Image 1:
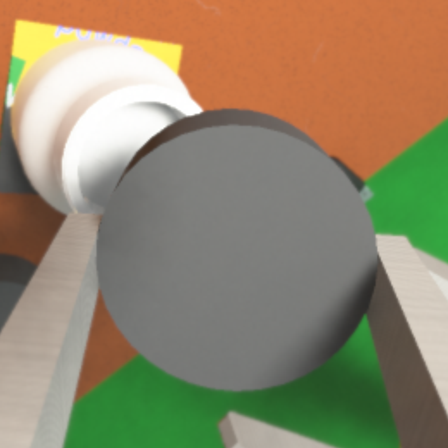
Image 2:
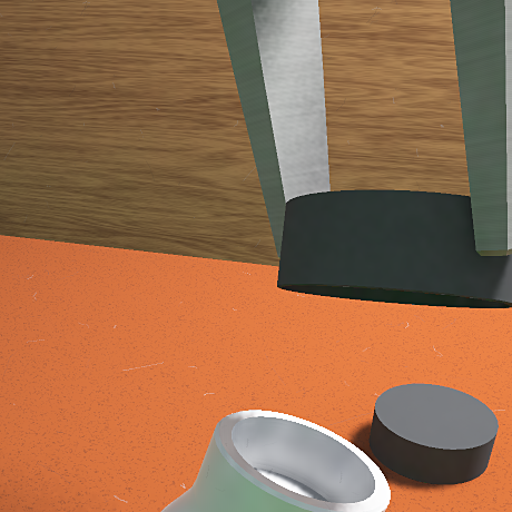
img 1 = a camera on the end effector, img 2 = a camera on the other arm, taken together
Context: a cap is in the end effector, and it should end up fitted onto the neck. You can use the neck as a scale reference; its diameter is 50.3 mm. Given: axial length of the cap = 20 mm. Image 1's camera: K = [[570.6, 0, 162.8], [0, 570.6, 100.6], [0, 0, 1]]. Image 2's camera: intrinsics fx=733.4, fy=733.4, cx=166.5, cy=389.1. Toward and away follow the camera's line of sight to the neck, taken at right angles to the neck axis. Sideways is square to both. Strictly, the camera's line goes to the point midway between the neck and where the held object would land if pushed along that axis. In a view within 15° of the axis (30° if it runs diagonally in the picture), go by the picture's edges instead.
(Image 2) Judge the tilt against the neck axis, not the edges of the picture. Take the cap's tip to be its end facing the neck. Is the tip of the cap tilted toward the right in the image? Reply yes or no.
yes

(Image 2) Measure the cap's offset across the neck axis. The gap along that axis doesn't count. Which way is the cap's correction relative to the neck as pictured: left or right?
Left

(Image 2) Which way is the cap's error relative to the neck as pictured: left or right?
Right

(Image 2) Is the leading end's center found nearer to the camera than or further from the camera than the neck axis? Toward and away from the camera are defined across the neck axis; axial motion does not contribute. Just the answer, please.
nearer

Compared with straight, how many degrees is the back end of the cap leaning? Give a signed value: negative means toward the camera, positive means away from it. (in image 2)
+16°

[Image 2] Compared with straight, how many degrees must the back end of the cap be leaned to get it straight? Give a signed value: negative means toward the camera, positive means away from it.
-16°
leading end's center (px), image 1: (229, 225)
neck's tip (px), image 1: (144, 166)
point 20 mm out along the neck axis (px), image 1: (165, 186)
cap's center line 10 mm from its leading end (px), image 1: (231, 242)
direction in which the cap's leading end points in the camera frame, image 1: [0.07, -0.15, 0.99]
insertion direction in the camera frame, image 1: [-0.32, -0.16, 0.93]
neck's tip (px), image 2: (303, 456)
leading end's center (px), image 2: (391, 297)
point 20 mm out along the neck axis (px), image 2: (331, 393)
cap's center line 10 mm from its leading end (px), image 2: (396, 255)
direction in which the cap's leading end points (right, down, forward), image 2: [-0.10, 0.99, 0.09]
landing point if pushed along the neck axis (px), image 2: (314, 468)
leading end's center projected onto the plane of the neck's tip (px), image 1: (161, 166)
